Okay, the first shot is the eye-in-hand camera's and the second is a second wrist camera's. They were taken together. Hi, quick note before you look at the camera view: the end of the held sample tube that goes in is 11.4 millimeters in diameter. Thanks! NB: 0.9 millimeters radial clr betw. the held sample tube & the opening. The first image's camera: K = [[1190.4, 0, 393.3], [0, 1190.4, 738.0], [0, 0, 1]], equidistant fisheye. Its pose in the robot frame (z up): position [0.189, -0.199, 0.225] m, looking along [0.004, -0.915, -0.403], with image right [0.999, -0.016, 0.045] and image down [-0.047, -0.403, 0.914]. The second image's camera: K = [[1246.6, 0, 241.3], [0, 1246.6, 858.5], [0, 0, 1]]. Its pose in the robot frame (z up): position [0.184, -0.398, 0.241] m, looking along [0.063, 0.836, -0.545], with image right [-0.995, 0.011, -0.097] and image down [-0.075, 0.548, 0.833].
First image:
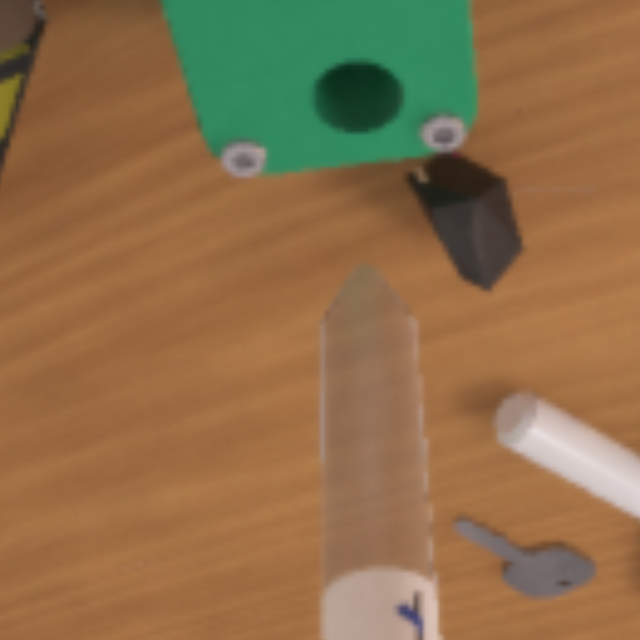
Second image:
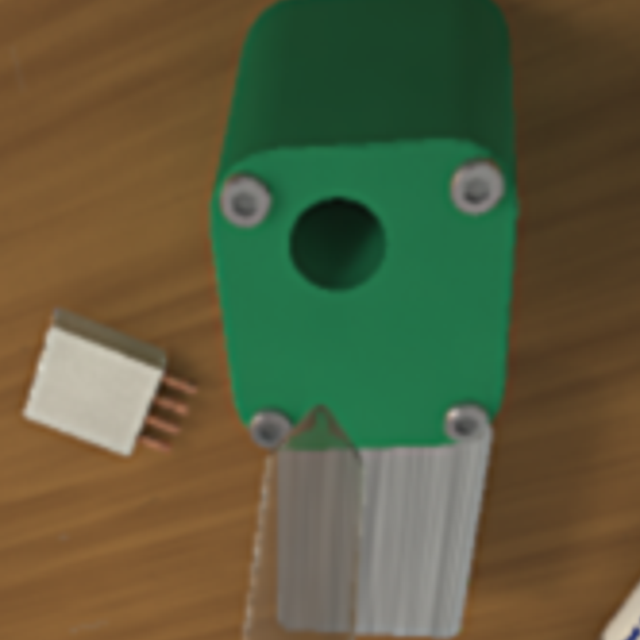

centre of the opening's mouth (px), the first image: [357, 97]
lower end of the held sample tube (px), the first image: [365, 271]
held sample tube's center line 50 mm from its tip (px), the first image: [380, 619]
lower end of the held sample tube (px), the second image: [320, 415]
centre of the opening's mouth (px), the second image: [337, 245]
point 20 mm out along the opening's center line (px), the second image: [328, 335]
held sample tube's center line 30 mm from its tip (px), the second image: [303, 598]
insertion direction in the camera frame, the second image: [0.10, -0.83, 0.54]
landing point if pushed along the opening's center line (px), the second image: [337, 240]
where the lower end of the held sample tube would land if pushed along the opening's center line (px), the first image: [357, 101]
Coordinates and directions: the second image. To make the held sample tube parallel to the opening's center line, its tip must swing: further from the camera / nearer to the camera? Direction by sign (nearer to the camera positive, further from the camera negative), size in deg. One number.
0
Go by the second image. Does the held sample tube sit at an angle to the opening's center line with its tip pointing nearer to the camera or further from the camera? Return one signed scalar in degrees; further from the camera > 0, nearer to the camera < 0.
0
